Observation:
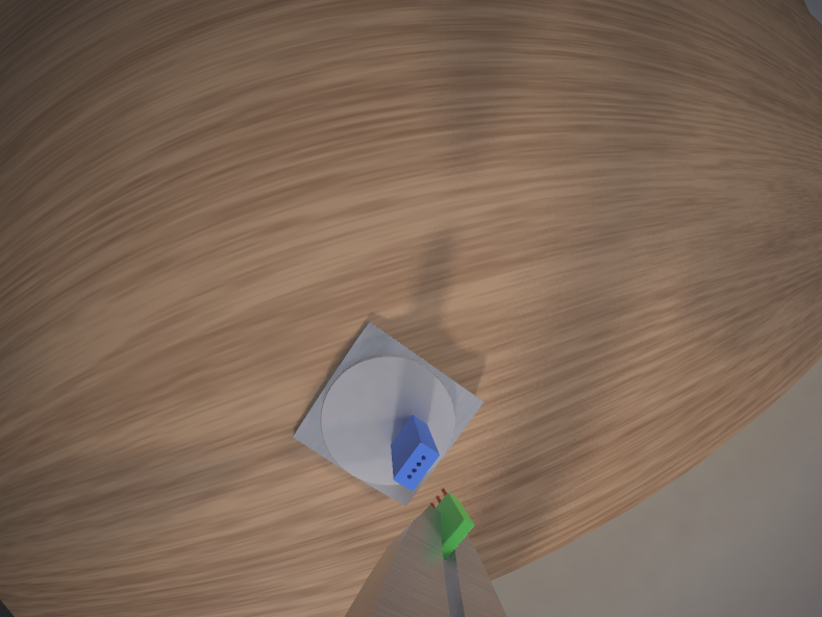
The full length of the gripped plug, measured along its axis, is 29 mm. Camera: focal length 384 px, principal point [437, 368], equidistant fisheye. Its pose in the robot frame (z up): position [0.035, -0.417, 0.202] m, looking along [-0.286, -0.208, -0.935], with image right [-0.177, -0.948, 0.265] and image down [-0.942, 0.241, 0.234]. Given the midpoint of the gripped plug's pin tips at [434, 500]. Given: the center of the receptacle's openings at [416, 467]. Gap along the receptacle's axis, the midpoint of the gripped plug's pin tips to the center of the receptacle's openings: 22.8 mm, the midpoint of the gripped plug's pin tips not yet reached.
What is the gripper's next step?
Swing the gripped plug's rear end 5 deg left, pivoting on its leading end. Move the gripped plug 4 mm left and 5 mm to the near side. Then guide it straight in.
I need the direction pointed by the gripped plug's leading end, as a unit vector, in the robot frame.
[-0.14, -0.02, -0.99]
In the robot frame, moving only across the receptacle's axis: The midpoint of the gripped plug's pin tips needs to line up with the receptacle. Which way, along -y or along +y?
+y
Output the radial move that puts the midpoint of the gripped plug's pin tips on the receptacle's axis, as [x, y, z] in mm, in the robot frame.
[5.1, 3.7, -1.0]
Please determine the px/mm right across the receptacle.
2.4
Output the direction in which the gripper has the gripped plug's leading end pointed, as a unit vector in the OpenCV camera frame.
[-0.22, -0.11, 0.97]
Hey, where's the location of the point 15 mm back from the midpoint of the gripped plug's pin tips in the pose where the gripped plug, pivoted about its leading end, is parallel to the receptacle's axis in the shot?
[440, 520]
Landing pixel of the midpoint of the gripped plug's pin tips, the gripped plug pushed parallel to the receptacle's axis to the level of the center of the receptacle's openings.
[427, 476]
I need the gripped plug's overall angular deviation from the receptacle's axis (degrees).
5
